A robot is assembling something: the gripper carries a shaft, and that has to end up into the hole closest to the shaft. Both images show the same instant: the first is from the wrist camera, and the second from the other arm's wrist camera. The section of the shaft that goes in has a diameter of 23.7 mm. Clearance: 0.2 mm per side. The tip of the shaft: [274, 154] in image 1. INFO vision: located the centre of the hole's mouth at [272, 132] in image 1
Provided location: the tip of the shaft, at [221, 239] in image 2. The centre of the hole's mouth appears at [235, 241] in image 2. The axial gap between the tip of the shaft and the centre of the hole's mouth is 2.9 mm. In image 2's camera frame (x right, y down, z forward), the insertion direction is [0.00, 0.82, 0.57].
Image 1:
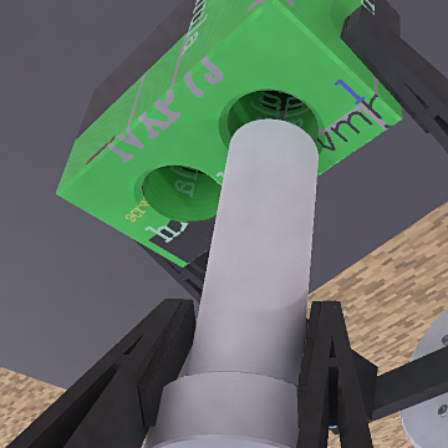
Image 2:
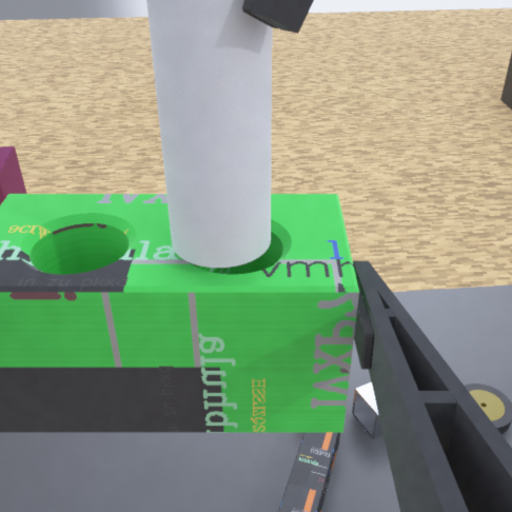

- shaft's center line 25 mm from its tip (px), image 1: [265, 223]
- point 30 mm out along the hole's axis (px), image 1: [261, 216]
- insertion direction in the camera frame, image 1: [0.01, -0.82, 0.58]
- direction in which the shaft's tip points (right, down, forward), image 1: [0.01, -0.82, 0.58]
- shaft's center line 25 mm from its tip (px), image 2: [216, 141]
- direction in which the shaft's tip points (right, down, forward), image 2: [0.00, 0.82, 0.57]
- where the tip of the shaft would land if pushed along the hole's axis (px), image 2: [221, 249]
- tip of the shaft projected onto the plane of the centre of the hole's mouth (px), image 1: [275, 146]
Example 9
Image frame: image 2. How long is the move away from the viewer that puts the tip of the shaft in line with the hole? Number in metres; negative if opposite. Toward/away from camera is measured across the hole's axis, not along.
+0.0035
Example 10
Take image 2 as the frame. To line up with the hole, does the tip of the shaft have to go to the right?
yes
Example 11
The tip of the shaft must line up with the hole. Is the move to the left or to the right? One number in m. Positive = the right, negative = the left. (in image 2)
+0.0033
